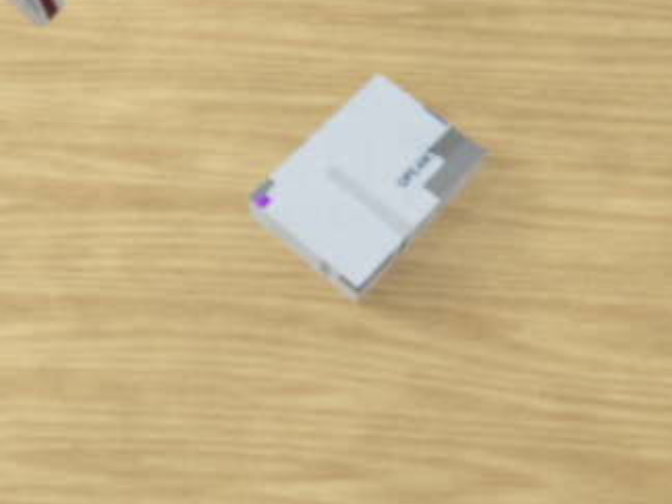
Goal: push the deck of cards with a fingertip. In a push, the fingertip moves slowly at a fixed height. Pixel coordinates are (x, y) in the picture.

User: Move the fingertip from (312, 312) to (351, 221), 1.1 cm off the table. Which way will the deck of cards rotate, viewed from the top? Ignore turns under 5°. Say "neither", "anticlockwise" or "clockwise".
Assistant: neither

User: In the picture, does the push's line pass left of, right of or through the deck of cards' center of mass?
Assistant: Through it

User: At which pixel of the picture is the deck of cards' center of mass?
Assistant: (367, 183)

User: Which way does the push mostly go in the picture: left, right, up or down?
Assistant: up
